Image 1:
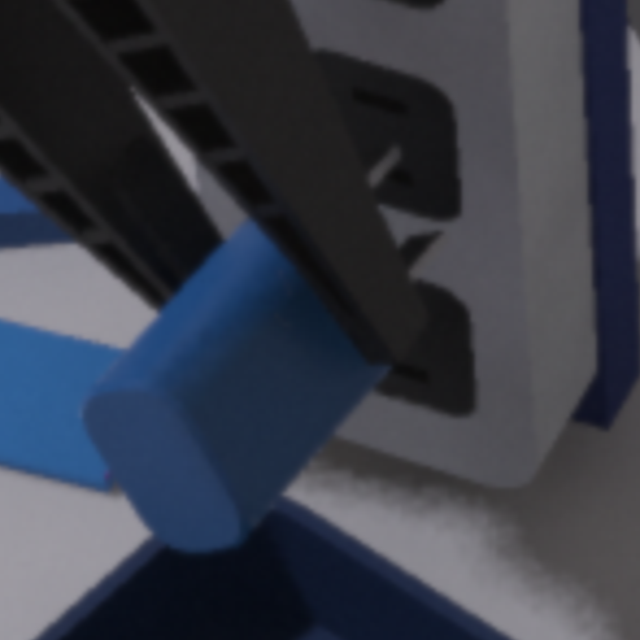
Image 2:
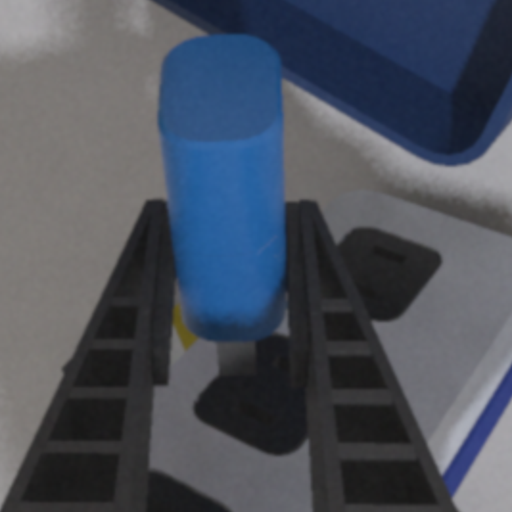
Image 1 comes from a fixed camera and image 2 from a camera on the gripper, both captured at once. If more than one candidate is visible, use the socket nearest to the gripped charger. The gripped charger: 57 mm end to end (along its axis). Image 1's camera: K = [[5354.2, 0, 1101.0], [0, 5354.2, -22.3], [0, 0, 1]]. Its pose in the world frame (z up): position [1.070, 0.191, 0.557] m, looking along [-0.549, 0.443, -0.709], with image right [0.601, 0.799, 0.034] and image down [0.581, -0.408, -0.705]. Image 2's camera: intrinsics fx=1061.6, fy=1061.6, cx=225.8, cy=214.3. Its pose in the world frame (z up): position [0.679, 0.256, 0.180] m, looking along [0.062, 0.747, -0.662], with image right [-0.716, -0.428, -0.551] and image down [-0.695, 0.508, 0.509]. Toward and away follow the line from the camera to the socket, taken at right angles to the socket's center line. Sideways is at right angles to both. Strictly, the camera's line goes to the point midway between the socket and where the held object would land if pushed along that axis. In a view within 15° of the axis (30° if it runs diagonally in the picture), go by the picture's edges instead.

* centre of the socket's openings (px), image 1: (382, 136)
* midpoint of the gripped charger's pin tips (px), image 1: (406, 194)
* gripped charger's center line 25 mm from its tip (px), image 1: (302, 311)
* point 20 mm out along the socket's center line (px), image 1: (309, 247)
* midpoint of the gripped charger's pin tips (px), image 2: (237, 343)
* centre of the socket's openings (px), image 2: (274, 389)
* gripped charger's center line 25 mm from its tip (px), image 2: (230, 244)
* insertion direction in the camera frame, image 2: [0.02, 0.80, 0.60]
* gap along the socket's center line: 7.9 mm
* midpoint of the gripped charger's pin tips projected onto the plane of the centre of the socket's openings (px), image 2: (238, 375)
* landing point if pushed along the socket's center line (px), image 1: (434, 150)

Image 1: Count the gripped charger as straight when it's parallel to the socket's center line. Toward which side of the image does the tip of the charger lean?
Right

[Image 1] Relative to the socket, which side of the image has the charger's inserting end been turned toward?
Right

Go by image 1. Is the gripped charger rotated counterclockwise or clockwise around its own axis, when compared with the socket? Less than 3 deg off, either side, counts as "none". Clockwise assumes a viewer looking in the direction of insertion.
counterclockwise

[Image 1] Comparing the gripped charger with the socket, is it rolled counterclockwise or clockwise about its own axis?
counterclockwise

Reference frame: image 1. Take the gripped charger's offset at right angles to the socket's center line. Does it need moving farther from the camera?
Yes.

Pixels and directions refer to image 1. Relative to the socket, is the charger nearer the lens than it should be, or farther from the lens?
Nearer

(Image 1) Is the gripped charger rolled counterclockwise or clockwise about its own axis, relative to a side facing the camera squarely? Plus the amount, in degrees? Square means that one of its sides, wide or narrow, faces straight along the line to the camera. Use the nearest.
27 deg clockwise

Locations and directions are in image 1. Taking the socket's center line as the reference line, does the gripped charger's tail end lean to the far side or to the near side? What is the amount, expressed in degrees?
6 deg to the near side

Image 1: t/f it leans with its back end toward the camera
true

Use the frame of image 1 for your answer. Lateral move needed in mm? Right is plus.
-6.3 mm

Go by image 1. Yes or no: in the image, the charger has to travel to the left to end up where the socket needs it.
Yes
